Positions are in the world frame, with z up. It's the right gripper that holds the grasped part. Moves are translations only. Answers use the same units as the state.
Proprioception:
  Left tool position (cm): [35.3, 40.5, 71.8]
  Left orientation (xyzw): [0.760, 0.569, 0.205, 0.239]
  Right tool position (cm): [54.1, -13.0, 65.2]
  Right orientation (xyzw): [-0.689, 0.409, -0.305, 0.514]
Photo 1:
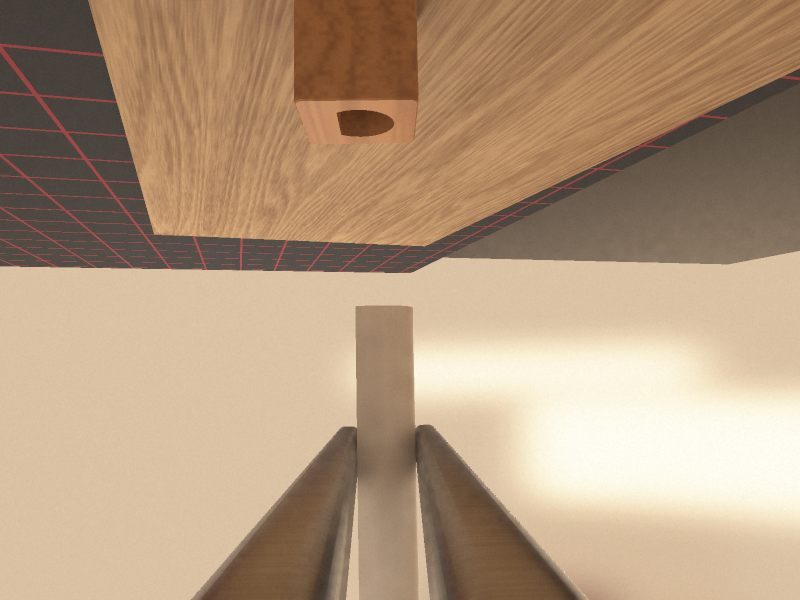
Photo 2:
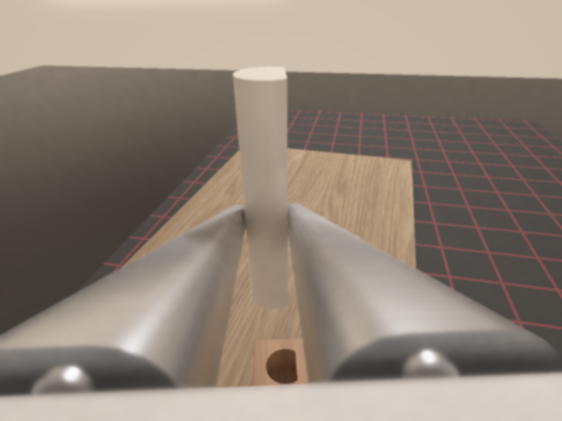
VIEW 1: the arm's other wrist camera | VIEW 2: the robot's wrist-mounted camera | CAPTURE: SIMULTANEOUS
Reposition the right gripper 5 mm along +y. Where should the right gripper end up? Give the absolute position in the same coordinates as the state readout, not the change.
[54.1, -12.5, 65.2]

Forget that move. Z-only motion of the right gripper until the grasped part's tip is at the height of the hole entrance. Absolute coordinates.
[54.1, -13.0, 59.9]
